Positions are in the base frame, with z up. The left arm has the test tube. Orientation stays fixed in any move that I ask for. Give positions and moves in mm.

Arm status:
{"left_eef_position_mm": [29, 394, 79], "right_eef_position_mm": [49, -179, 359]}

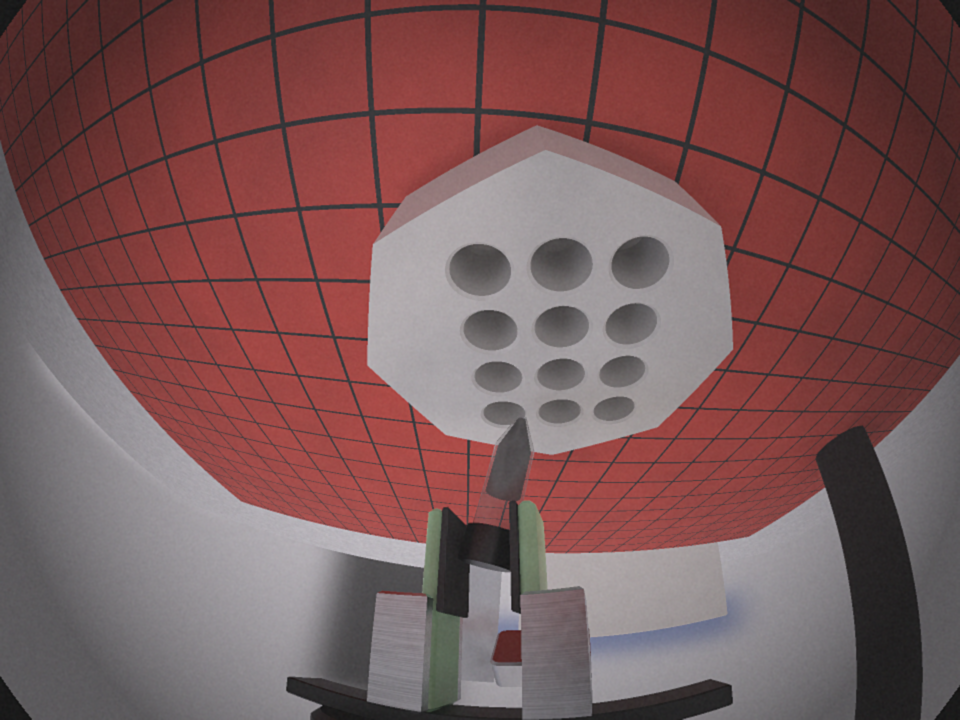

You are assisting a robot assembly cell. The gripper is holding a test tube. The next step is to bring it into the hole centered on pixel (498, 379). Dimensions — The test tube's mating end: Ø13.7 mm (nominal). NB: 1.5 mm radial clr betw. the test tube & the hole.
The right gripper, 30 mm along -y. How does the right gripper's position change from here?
[0, -30, 0]

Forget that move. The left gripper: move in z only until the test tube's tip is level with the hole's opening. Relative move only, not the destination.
[0, 0, -7]
